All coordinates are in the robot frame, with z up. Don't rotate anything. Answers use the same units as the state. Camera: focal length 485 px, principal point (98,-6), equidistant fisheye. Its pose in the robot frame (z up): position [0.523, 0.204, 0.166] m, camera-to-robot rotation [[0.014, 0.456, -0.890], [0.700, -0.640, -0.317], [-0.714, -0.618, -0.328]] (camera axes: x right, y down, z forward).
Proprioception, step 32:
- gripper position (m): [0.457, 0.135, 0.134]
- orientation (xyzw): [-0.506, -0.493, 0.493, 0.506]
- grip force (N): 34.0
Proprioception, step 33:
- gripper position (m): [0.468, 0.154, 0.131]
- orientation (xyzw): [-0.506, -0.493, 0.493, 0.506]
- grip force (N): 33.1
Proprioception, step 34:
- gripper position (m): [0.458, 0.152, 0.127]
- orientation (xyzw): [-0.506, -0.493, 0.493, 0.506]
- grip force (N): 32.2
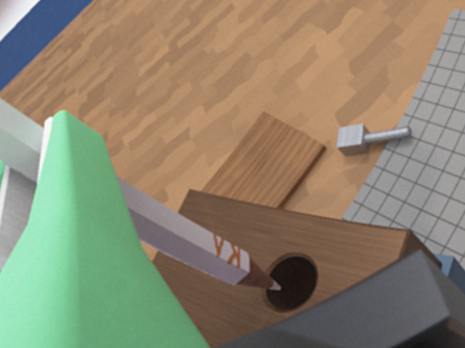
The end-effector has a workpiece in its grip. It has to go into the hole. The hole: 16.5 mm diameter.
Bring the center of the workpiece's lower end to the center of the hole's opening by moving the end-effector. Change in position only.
[-0.001, 0.003, -0.002]
